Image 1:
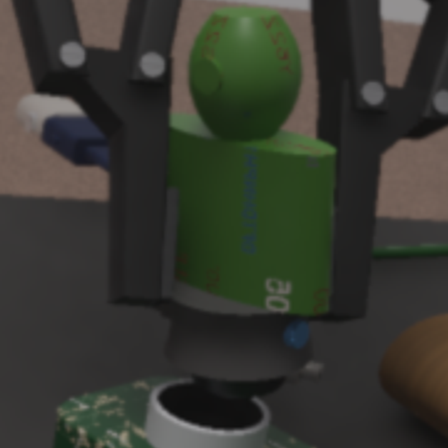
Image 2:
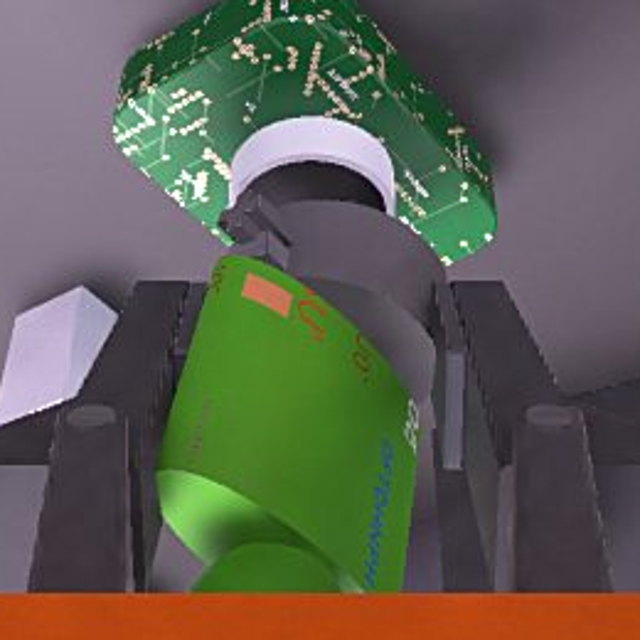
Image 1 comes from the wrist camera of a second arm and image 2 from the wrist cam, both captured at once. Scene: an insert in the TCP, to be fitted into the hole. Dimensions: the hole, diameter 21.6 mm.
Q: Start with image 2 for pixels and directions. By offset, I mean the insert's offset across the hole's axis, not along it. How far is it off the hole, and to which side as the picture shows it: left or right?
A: 4.7 mm to the right

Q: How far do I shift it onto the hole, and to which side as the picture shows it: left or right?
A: 4.7 mm to the left

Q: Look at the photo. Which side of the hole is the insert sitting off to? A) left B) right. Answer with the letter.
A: B

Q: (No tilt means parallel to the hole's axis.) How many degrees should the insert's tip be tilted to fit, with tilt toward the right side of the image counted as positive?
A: -9°

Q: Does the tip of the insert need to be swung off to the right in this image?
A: No.

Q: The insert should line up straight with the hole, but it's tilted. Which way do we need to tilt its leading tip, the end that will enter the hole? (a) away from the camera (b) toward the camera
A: b

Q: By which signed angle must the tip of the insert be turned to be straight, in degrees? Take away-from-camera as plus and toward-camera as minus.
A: -2°

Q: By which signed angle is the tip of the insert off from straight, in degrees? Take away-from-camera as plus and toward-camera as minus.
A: +2°
